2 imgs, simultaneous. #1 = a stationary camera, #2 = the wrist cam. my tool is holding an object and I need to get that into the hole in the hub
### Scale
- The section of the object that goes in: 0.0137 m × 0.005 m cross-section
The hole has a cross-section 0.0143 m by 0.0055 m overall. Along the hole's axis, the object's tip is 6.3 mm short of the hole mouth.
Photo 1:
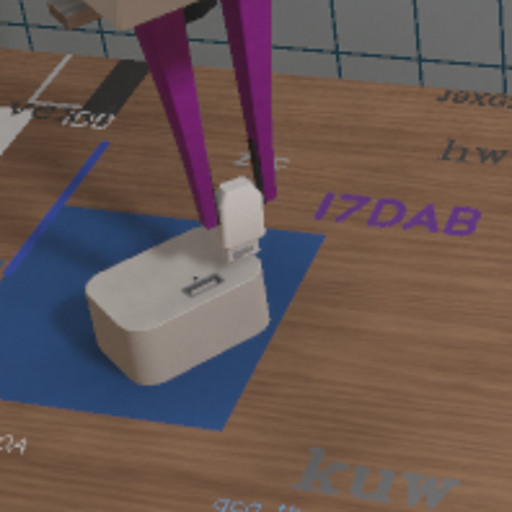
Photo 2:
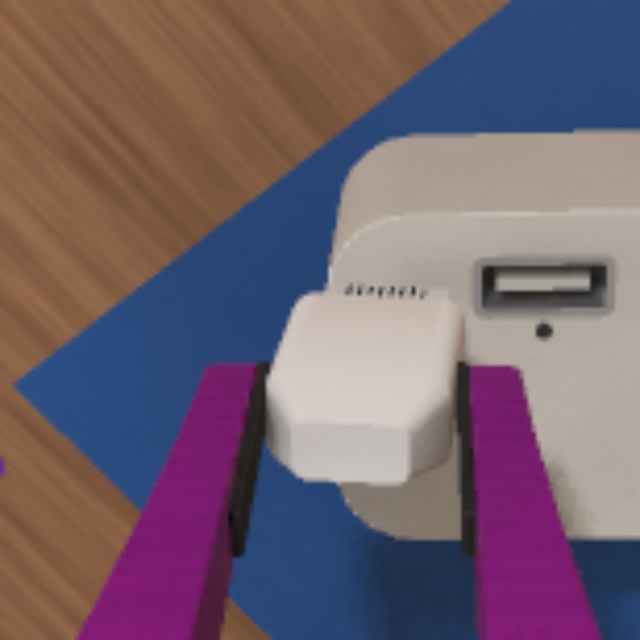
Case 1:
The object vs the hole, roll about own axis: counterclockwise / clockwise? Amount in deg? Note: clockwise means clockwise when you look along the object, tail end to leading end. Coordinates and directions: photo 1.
Clockwise, 2 degrees
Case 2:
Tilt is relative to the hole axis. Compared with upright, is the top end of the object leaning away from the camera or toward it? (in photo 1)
away
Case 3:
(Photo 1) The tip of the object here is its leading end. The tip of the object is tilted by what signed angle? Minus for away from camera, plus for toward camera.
+2°
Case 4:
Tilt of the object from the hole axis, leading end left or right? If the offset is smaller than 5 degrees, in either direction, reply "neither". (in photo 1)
neither
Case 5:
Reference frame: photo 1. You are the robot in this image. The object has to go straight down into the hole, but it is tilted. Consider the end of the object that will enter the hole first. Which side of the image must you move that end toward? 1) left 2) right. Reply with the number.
2
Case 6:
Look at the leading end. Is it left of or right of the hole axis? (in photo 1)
Right
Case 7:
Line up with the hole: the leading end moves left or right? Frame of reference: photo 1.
Left
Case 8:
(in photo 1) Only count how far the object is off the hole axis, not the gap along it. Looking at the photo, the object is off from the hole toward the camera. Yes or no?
No
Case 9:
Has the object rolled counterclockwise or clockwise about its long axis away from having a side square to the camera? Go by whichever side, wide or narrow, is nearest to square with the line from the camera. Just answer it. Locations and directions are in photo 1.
Counterclockwise
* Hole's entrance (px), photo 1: (203, 285)
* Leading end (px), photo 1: (241, 254)
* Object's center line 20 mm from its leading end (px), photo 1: (237, 211)
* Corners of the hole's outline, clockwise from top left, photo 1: (183, 289), (214, 274), (222, 280), (190, 296)
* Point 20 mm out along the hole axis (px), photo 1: (195, 244)
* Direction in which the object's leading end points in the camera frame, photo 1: [0.00, 0.85, 0.53]
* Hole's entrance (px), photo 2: (543, 287)
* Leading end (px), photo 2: (388, 305)
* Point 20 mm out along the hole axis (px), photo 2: (552, 366)
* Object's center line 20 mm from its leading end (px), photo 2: (366, 390)
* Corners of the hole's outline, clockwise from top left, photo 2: (482, 266), (606, 263), (605, 307), (482, 309)
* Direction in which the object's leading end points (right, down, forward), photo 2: [0.10, -0.47, 0.88]
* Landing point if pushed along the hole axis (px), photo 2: (390, 281)
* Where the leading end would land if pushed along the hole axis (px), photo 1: (243, 267)
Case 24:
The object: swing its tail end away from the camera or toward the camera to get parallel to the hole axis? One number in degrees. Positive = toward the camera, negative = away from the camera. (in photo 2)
1
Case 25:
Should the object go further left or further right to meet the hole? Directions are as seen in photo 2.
right
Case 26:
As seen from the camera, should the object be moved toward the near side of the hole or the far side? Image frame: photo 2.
far
